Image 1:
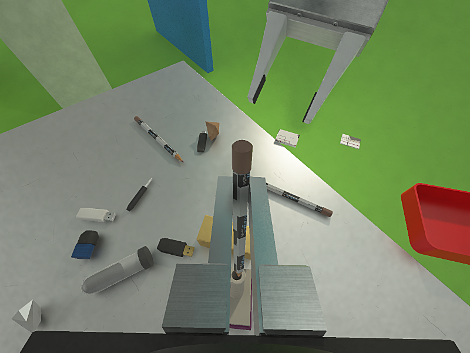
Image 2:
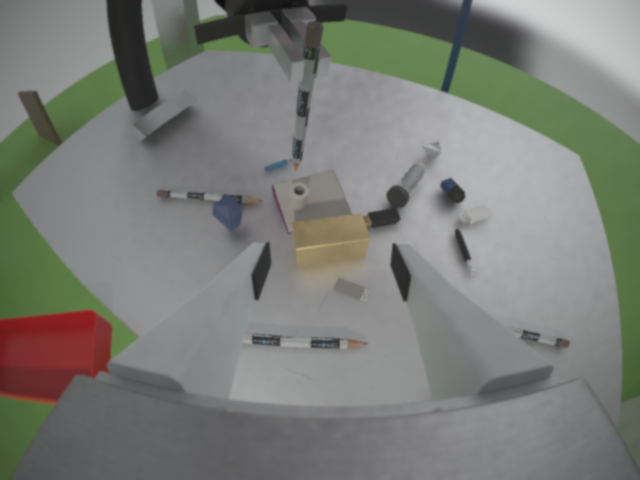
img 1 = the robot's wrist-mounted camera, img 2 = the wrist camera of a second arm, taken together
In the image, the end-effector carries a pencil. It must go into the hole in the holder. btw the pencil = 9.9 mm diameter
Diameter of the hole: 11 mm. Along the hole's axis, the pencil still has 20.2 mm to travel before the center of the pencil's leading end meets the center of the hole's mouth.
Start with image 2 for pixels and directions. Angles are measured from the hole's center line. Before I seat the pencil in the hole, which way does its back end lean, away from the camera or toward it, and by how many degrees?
Away from the camera, by 3.9 degrees.
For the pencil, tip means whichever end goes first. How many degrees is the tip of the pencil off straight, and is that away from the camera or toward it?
3.9°, toward the camera
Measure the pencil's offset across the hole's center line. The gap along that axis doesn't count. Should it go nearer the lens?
Yes
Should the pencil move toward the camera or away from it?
toward
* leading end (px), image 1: [238, 276]
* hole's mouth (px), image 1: [236, 274]
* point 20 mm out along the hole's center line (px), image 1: [237, 265]
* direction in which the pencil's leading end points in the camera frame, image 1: [0.00, 0.73, 0.68]
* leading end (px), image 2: [295, 171]
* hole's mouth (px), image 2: [299, 190]
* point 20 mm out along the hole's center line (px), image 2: [301, 180]
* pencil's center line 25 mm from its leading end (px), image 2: [297, 154]
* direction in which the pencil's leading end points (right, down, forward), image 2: [-0.14, 0.36, 0.92]
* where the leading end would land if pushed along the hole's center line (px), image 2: [293, 181]
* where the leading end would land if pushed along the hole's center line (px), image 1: [238, 286]
